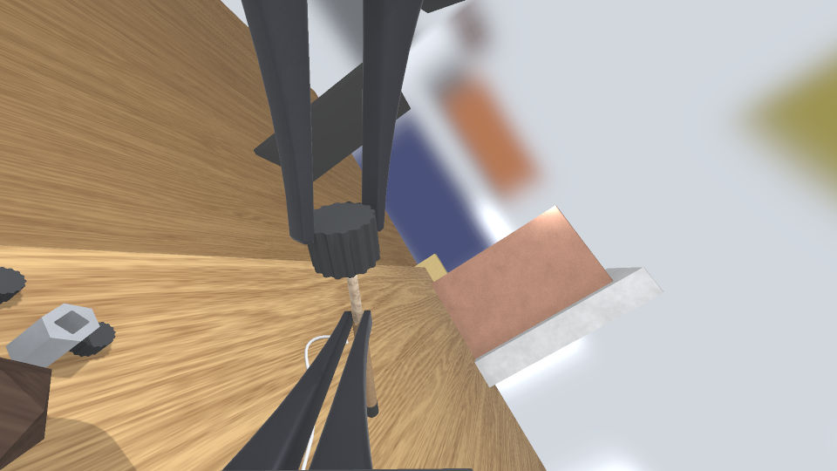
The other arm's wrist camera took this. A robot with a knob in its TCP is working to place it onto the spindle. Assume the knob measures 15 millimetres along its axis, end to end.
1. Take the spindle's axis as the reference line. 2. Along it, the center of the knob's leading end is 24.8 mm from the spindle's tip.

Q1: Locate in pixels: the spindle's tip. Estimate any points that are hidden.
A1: (351, 276)
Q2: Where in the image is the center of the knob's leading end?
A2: (347, 258)
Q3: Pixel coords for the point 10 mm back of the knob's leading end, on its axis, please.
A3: (342, 231)
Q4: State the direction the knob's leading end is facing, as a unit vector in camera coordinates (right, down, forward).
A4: [0.03, 0.86, 0.51]
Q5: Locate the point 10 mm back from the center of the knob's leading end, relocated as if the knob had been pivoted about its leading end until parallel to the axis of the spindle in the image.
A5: (342, 229)
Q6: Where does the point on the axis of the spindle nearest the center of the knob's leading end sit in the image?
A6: (344, 226)
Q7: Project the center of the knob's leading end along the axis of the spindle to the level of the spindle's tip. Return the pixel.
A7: (357, 324)
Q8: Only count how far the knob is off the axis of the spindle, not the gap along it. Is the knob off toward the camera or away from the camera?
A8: toward the camera
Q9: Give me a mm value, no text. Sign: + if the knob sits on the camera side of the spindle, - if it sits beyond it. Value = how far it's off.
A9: 42
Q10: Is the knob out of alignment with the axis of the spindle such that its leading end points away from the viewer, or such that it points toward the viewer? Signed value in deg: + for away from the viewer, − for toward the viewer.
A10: 13
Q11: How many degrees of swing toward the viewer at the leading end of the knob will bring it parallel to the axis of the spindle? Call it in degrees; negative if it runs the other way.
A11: 13
